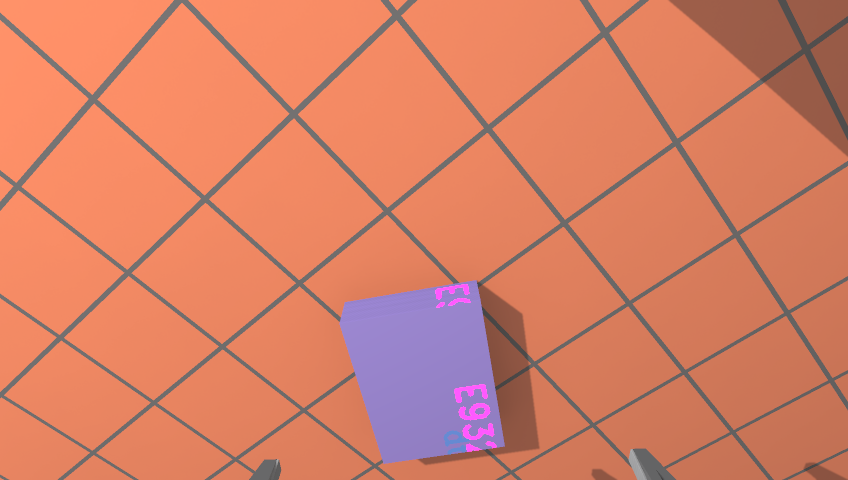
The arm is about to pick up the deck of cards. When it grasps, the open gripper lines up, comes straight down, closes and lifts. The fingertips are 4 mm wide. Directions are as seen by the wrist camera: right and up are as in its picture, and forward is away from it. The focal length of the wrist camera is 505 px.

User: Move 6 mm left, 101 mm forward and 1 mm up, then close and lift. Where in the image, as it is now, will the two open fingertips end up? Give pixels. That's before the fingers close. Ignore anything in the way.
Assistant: [329, 367] and [528, 361]

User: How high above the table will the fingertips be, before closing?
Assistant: 6 mm

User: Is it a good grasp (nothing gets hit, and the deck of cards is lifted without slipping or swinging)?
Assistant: Yes
